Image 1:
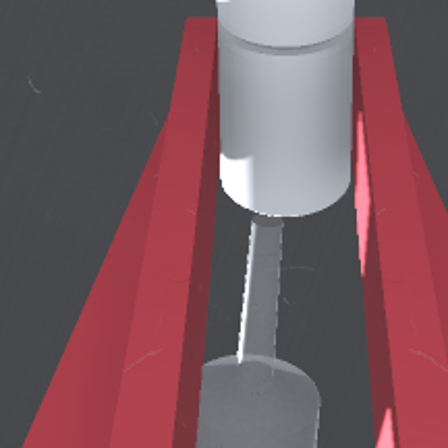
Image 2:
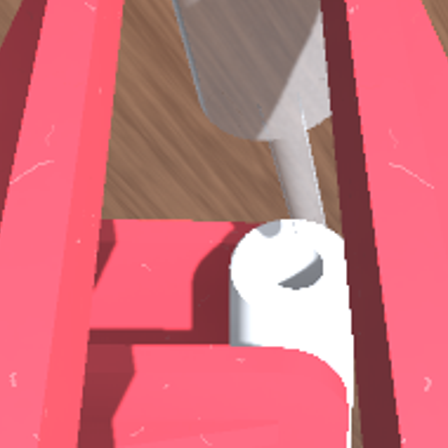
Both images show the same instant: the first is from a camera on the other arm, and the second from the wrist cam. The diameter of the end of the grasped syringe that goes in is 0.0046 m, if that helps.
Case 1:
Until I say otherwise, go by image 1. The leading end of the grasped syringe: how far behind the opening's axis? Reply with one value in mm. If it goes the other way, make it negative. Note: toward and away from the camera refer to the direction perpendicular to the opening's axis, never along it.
1.6

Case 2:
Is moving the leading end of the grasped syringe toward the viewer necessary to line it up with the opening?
yes

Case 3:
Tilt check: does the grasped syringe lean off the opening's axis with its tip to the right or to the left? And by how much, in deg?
5 degrees right

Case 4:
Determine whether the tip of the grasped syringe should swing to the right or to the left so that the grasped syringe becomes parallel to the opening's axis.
left

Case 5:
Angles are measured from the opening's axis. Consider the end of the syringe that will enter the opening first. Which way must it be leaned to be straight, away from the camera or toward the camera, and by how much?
Toward the camera, 12°
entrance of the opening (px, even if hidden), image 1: [285, 176]
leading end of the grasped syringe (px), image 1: [267, 220]
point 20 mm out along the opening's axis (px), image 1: [285, 313]
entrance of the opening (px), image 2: [294, 265]
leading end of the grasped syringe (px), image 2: [310, 229]
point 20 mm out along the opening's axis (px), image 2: [298, 126]
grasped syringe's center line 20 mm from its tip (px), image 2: [278, 99]
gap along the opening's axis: 7.3 mm
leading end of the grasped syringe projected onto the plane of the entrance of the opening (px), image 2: [309, 279]
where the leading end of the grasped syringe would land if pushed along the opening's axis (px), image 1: [267, 168]

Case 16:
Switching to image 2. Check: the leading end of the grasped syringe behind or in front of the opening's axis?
in front

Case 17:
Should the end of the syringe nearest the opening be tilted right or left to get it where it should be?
left

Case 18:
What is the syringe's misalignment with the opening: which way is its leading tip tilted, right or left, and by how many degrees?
Right, 11 degrees
